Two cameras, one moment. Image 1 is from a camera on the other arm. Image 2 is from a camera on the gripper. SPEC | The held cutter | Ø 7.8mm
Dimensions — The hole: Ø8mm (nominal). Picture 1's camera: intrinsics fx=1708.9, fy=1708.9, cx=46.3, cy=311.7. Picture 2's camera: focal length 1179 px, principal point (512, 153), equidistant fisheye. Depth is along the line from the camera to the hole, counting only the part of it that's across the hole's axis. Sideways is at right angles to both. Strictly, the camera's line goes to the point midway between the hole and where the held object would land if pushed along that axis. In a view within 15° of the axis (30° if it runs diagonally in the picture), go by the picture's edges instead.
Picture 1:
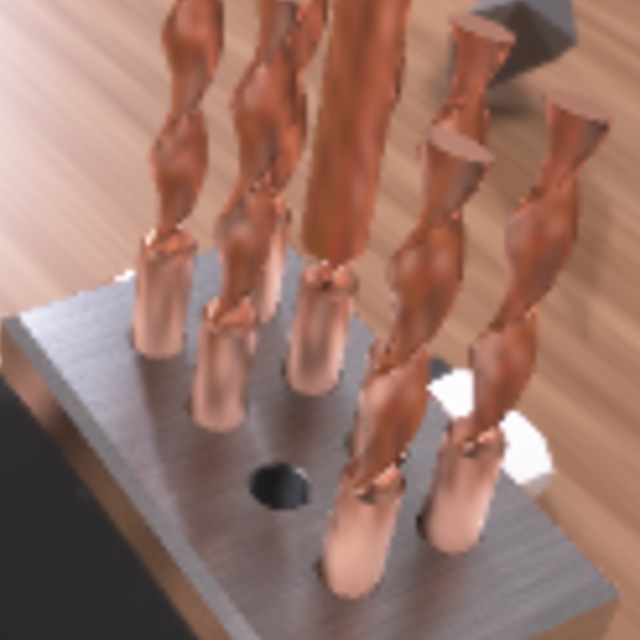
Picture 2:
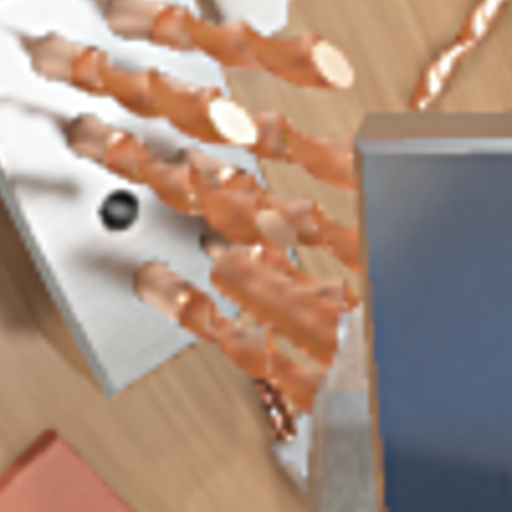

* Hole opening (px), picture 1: (280, 485)
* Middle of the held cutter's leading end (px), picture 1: (332, 245)
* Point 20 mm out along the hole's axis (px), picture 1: (301, 379)
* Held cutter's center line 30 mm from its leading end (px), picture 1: (368, 29)
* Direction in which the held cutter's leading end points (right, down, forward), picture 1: [-0.01, 0.72, 0.69]
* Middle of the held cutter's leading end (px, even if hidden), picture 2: (230, 271)
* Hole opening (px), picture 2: (119, 211)
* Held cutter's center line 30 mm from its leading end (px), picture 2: (332, 336)
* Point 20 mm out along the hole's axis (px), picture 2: (166, 238)
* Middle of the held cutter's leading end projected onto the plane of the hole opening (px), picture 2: (122, 208)
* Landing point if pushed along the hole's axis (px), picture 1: (284, 483)

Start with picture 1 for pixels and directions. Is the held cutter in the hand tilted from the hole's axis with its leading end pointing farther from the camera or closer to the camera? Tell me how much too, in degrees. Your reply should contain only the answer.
Farther, 1°

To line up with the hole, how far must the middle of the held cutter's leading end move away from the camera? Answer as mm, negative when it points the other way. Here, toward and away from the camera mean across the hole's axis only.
-1
